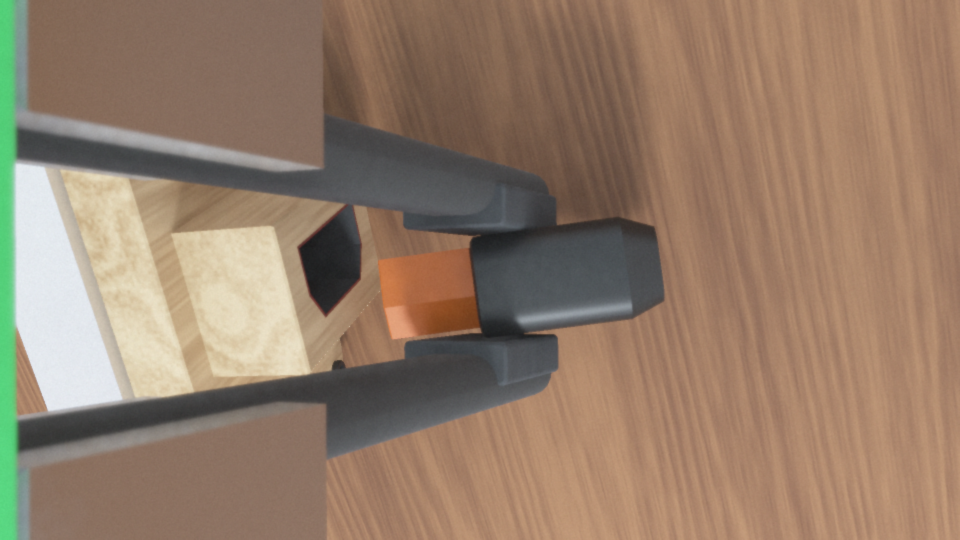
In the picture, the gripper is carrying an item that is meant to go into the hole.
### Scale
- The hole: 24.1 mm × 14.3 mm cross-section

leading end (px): (394, 300)
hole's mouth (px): (335, 260)
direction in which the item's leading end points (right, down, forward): [-0.99, 0.13, 0.09]
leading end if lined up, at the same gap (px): (384, 257)
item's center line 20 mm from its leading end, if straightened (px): (497, 295)
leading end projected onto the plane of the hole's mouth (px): (346, 302)
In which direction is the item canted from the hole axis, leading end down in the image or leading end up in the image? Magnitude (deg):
down, 5°
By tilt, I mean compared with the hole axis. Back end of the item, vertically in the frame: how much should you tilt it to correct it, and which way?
5°, down
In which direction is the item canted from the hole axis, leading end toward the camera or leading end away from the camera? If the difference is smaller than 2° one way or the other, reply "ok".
toward
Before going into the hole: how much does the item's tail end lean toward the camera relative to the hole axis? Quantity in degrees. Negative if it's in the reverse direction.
-13
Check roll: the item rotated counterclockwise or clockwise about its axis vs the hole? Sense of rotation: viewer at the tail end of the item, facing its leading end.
clockwise
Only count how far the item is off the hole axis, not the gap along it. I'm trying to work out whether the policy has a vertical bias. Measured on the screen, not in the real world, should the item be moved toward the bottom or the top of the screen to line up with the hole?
Top
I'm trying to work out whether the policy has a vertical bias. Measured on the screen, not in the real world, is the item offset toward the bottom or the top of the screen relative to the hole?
Bottom
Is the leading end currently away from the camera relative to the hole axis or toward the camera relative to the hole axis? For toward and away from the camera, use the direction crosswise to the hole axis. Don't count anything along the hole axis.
away
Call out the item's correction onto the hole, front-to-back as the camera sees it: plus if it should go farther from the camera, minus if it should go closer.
-4 mm
